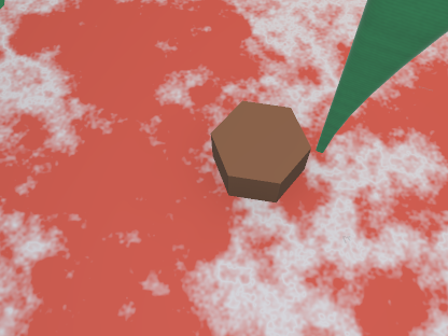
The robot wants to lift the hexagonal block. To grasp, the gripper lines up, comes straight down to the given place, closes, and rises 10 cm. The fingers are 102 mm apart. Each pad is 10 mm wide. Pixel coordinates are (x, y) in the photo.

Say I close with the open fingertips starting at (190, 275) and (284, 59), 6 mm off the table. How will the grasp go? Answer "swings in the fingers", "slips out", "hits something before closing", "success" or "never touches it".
success
